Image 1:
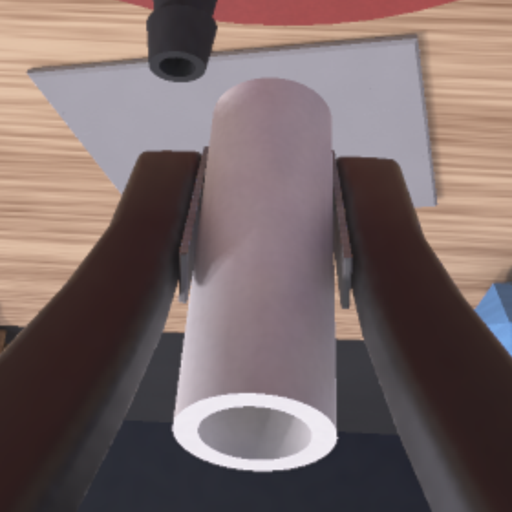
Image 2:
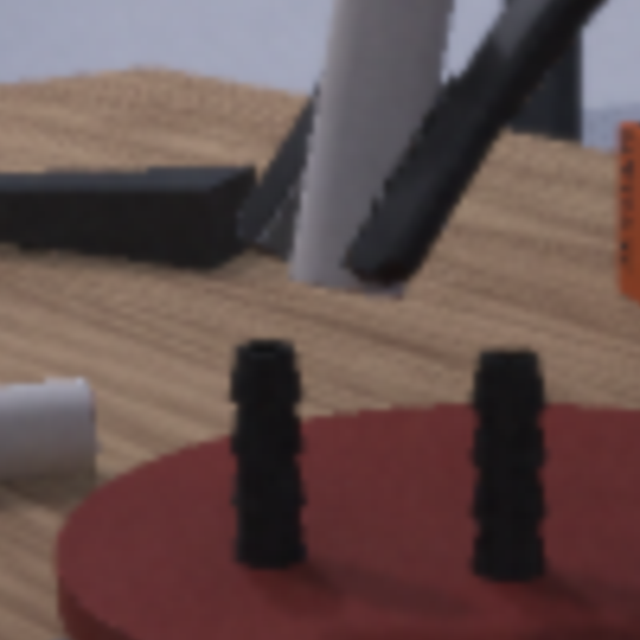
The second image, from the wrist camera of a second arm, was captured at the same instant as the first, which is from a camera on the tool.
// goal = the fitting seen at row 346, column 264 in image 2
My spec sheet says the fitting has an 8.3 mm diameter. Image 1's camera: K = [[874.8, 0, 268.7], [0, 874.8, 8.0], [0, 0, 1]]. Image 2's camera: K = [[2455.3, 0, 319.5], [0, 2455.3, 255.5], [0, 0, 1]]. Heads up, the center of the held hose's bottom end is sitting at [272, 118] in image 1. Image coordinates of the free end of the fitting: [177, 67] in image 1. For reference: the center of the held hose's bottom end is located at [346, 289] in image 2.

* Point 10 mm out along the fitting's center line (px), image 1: [168, 146]
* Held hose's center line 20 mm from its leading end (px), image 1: [263, 286]
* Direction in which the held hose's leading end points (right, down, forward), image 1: [0.04, -0.63, 0.77]
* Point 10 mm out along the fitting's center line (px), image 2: [262, 256]
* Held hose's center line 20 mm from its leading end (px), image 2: [377, 100]
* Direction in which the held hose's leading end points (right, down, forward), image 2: [-0.16, 0.99, 0.05]
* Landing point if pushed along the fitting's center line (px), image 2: [348, 361]
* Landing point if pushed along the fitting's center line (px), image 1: [274, 56]
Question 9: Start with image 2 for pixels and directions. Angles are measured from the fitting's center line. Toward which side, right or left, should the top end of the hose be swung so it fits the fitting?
left
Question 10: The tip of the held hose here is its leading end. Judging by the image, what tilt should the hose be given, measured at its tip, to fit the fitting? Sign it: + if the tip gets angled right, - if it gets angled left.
10.5°
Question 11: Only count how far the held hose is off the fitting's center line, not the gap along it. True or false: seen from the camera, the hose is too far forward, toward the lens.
True
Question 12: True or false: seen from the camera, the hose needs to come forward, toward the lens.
False
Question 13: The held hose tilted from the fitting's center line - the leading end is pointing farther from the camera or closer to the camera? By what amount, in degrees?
9.5° closer
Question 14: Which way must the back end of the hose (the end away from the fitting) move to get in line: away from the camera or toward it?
Toward it
